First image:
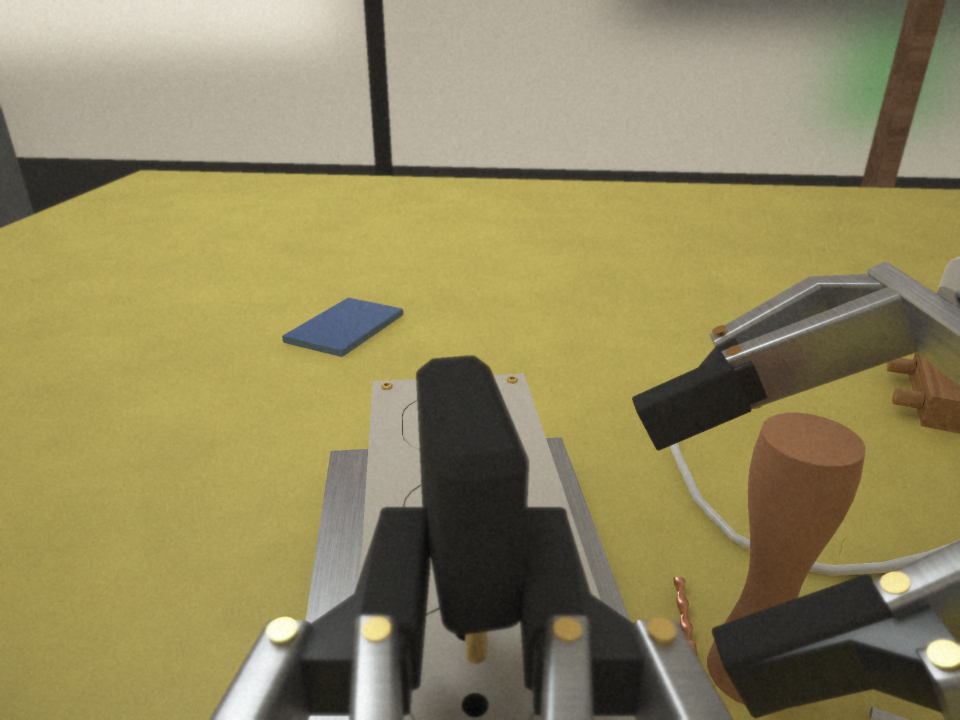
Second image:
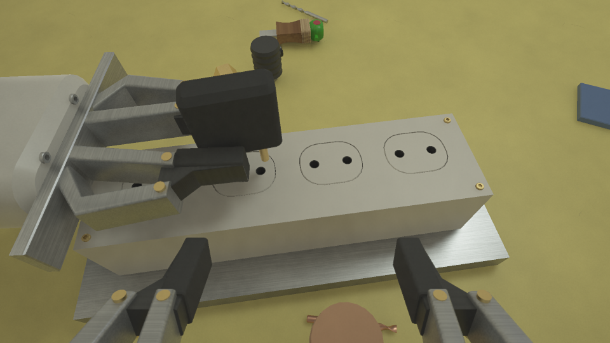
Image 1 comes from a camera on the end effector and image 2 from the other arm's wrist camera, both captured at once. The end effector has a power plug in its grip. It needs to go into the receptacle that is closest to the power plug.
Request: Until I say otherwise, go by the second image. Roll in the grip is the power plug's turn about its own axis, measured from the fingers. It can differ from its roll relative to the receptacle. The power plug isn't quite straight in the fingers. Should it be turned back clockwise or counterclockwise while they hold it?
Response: It should be turned back clockwise, 10.4 degrees.

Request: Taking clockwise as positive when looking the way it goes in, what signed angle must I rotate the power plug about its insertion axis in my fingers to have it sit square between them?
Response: 10.4°

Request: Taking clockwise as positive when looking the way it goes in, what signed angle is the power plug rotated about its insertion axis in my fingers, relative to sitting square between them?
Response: -10.4°

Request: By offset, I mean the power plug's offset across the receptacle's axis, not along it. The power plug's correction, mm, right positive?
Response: -3.9 mm

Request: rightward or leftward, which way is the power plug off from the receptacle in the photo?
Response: rightward

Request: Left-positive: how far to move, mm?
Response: 3.9 mm

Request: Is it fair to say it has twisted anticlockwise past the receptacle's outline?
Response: Yes

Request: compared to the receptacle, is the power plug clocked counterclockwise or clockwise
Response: counterclockwise
